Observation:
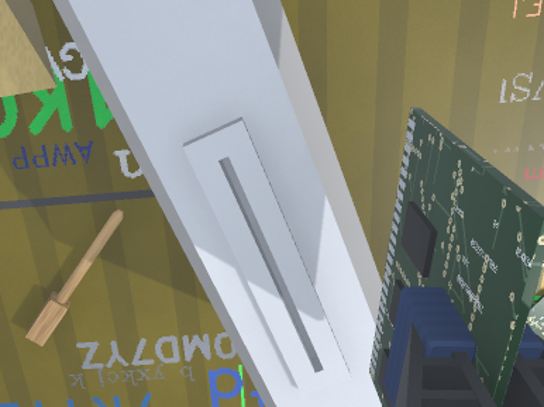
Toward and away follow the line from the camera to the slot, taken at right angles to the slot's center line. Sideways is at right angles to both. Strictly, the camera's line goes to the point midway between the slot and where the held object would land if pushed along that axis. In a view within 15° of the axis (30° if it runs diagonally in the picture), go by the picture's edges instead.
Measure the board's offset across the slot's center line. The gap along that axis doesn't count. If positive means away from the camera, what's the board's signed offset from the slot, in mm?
-1.1 mm
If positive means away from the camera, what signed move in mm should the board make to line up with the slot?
+1.1 mm
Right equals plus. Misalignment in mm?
22.1 mm
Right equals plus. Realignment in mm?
-22.1 mm
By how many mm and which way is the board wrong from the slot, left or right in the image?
22.1 mm right
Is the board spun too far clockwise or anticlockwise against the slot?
clockwise
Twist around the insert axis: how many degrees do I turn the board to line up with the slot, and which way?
25°, counterclockwise
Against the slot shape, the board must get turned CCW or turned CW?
CCW
